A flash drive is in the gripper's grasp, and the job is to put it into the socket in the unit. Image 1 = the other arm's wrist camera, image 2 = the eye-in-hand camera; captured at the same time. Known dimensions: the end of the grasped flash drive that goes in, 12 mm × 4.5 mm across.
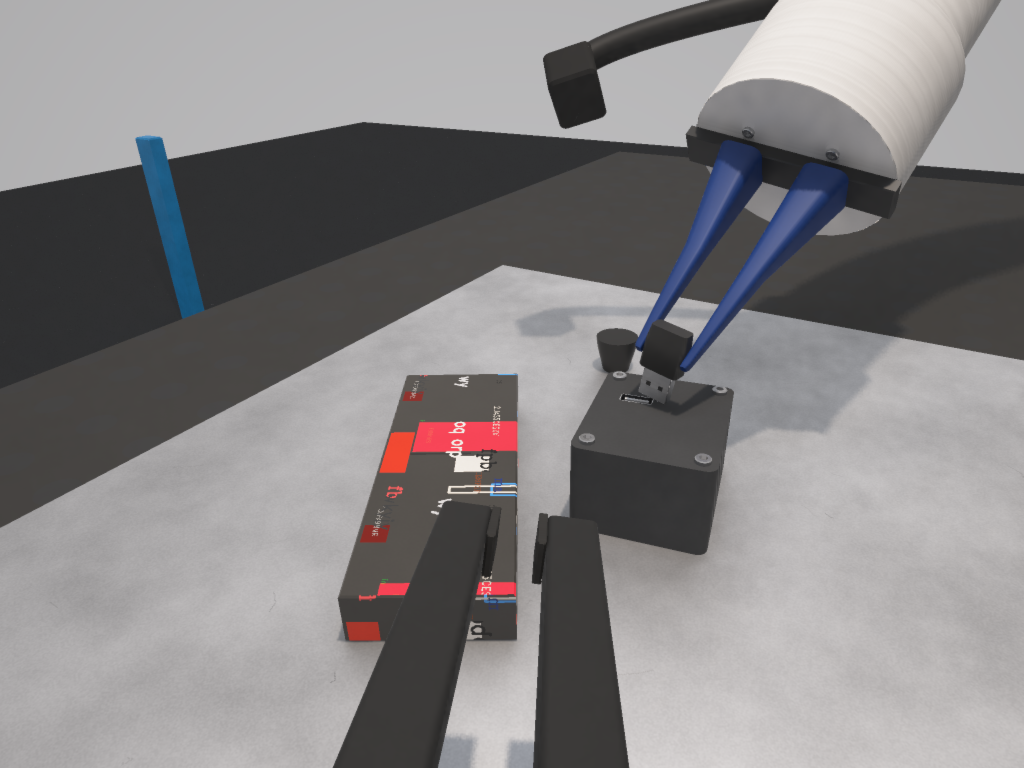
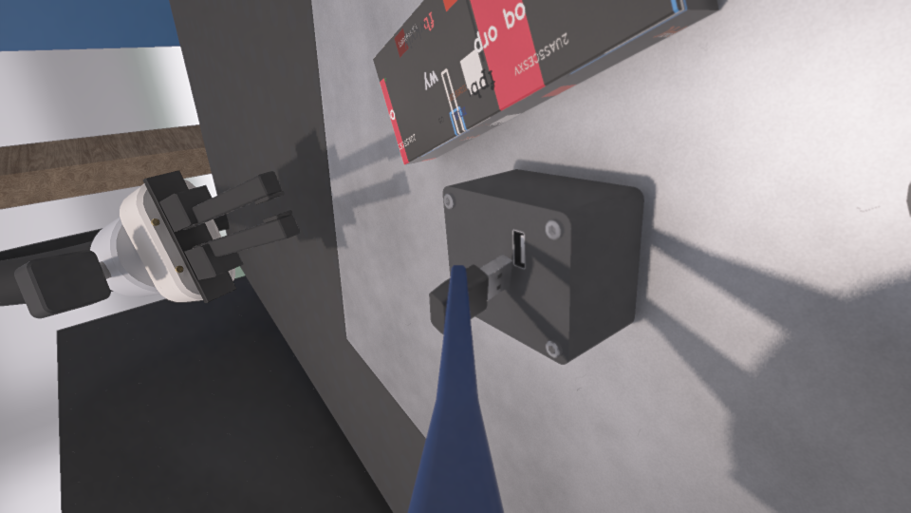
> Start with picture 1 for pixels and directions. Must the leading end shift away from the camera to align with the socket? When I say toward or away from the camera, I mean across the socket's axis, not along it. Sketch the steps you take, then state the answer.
Picture 1: leading end at [653, 396], socket at [636, 399]
Picture 2: leading end at [506, 270], socket at [519, 249]
Let g be the gap along the axis, d the offset away from picture 1's camera, and s the offset to the right in picture 1
s ≈ 6.5 mm
In picture 1 it looks 1.6 mm out along the axis: 0.87 g + 0.49 d - 0.01 s = 1.6
In picture 2 it looks 6.2 mm out along the axis: 0.76 g - 0.61 d + 0.21 s = 6.2
Solving: g = 3.7 mm, d = -3.3 mm
So: yes

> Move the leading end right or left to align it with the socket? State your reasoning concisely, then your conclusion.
Leading end at [653, 396], socket at [636, 399]
Gap along the axis ≈ 3.7 mm
Pushed straight in, it lands at [652, 404]
Its miss has a component of 16.7 px right
Scale that way ≈ 2.57 px/mm
Offset = 16.7 / 2.57 = 6.5 mm
So: left

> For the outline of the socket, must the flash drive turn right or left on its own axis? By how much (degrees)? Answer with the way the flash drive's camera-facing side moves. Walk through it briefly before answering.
Across its leading end, its midline runs from [640, 389] to [667, 403]
Matched to the socket, that would run from [638, 391] to [668, 400]
So it's rolled about 19° left
So: right, 19°
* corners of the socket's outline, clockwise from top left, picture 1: [622, 394], [653, 398], [650, 404], [619, 399]
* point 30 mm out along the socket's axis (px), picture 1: [641, 330]
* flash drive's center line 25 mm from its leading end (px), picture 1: [669, 340]
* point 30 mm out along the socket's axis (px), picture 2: [445, 277]
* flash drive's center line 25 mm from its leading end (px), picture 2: [449, 306]
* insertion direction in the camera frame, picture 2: [0.80, -0.28, 0.54]
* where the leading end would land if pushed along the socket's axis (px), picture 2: [514, 266]
